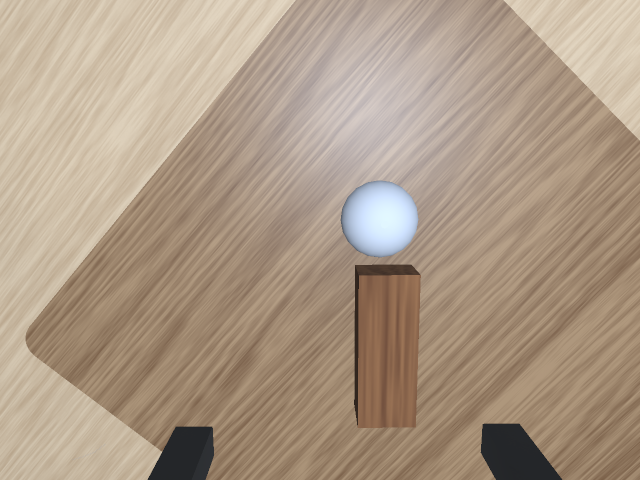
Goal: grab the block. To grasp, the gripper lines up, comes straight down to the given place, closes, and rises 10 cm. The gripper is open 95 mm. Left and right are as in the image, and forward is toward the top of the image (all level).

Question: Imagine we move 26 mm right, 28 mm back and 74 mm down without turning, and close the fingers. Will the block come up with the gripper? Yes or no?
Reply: Yes

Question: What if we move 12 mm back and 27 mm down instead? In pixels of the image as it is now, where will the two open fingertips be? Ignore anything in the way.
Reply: (230, 424) and (455, 422)

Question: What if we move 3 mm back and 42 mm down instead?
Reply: (236, 386) and (446, 384)

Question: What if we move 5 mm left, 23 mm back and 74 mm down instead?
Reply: (238, 392) and (417, 390)

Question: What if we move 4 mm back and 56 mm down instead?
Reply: (241, 374) and (437, 372)

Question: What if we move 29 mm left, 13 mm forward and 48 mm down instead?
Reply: (173, 347) and (381, 346)

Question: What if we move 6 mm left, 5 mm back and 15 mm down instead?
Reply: (209, 427) and (451, 425)

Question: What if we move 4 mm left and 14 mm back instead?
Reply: (205, 473) and (467, 470)
